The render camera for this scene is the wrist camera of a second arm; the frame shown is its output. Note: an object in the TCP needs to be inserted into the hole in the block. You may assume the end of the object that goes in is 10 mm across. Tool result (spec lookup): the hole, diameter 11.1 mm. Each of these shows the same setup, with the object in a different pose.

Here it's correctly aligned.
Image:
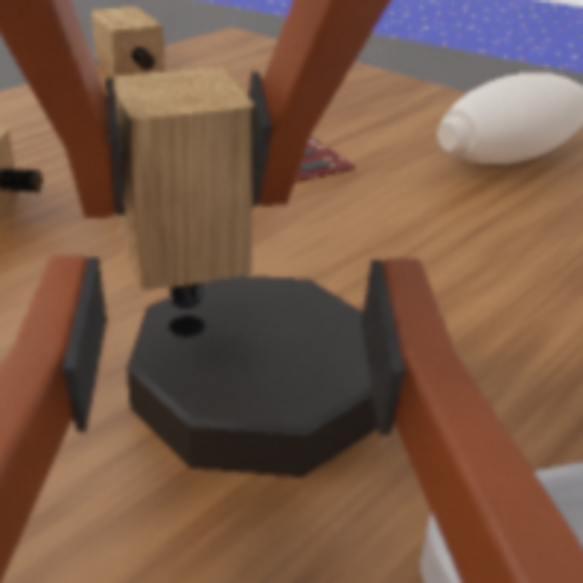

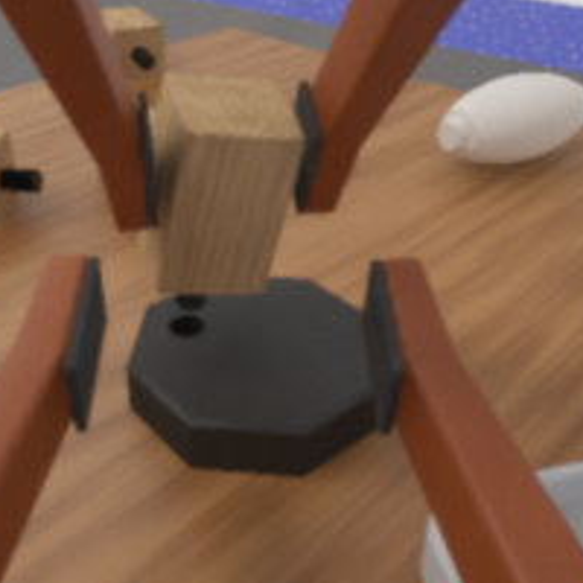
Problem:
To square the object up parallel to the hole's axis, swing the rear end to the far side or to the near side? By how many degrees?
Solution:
Far side, 5.7 degrees
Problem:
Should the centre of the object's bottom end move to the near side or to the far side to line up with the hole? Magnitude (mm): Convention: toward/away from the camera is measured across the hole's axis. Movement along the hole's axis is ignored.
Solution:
Far side, 1 mm
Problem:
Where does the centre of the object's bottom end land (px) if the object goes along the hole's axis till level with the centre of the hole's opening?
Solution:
(189, 328)

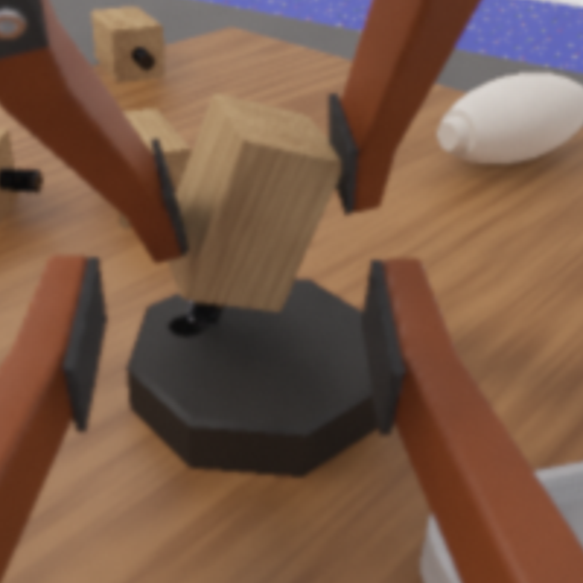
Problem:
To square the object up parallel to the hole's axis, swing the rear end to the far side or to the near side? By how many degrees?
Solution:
Near side, 1.8 degrees
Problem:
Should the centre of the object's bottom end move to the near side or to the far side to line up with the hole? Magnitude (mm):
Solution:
Near side, 2 mm
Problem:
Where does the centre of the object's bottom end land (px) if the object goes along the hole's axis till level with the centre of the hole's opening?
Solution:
(201, 322)

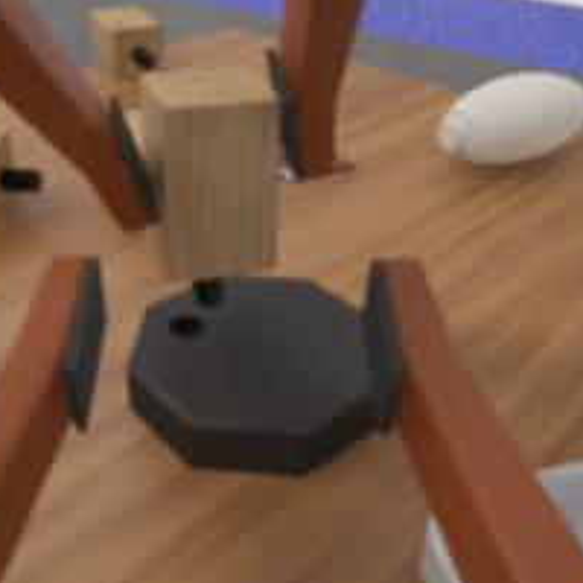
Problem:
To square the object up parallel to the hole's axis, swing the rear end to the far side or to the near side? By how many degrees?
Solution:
Near side, 3.4 degrees
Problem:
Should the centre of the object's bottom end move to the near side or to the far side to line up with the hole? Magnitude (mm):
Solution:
Near side, 1 mm
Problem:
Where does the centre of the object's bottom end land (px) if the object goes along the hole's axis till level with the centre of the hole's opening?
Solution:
(208, 323)

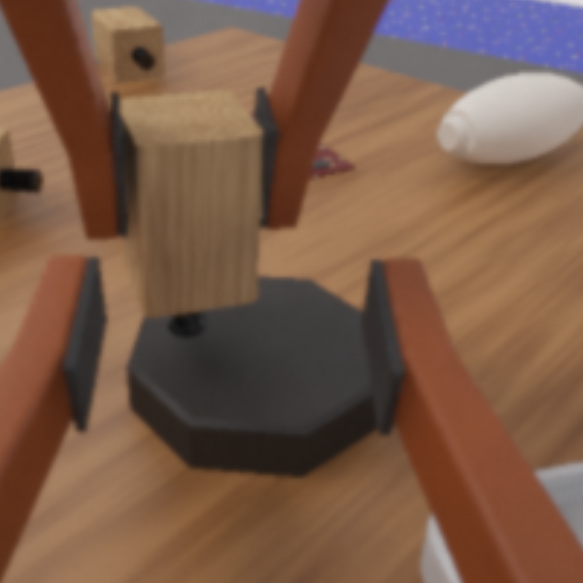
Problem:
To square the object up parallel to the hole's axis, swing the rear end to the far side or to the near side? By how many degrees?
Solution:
Far side, 0.8 degrees
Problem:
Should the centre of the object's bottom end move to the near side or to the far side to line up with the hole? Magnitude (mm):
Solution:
Far side, 7 mm
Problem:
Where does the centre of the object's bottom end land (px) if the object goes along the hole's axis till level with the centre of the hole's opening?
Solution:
(189, 340)

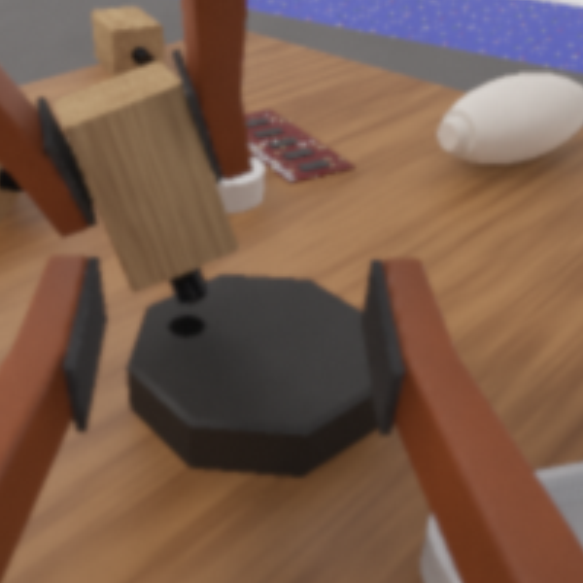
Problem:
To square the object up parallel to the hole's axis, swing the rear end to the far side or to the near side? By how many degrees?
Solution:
Near side, 3.9 degrees
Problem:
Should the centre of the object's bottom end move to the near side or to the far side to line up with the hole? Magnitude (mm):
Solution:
0 mm
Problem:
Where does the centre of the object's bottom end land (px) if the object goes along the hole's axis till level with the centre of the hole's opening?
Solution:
(193, 325)

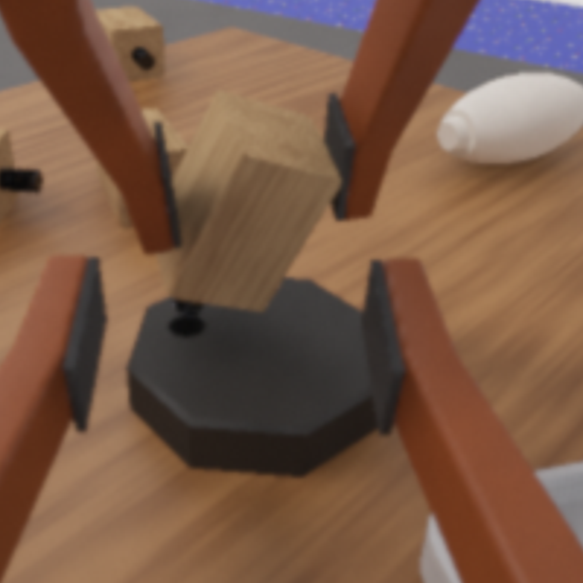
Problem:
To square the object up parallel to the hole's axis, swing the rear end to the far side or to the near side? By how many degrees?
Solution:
Far side, 6.8 degrees
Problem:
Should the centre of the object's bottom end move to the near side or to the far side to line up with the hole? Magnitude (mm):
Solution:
Near side, 5 mm
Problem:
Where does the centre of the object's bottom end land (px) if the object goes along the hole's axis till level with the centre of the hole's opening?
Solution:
(185, 316)
